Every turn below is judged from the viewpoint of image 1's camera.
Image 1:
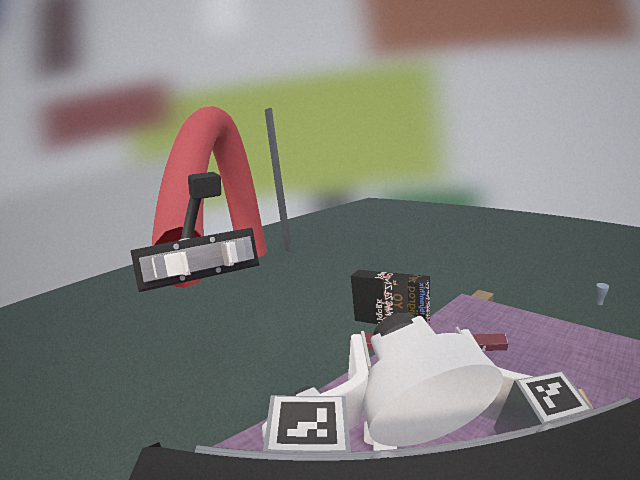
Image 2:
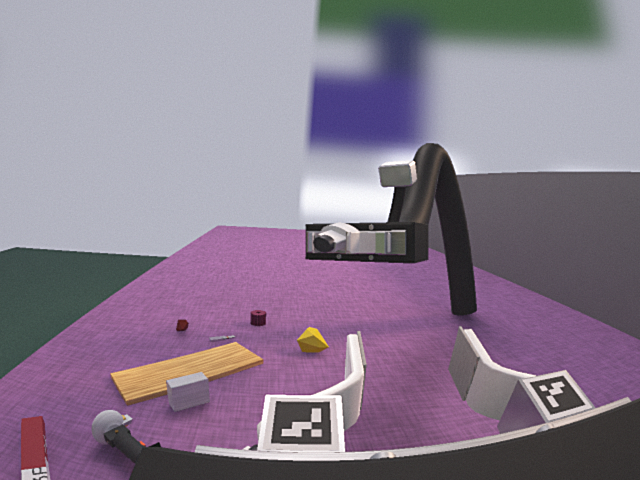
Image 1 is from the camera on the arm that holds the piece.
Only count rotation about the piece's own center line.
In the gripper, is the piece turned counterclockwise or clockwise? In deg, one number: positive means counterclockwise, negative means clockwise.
24
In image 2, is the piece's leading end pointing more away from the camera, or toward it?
Toward
